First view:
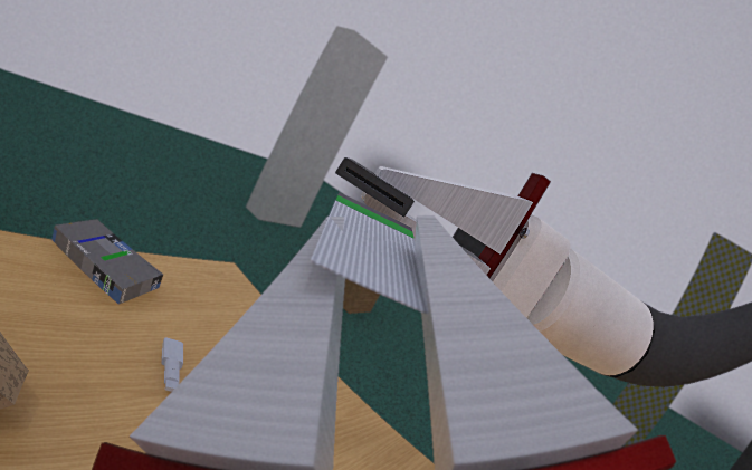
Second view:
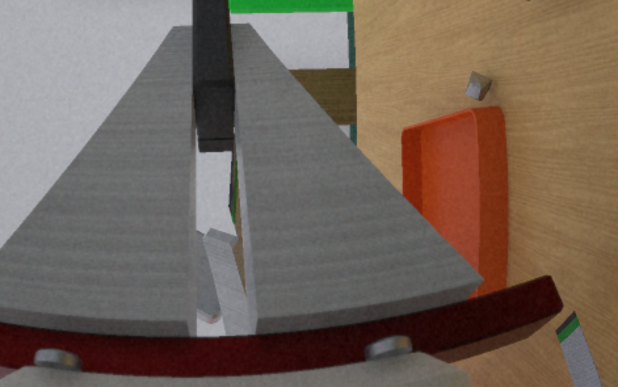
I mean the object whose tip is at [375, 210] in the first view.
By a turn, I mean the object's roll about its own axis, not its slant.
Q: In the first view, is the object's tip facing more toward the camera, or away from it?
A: away
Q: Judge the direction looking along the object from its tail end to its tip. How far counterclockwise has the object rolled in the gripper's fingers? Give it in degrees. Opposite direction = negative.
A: -27.8
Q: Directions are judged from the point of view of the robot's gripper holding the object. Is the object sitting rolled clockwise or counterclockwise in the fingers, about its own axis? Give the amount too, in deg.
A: clockwise, 27.8°
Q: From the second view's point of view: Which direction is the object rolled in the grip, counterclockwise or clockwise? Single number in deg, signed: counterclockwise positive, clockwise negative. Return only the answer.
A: 27.8
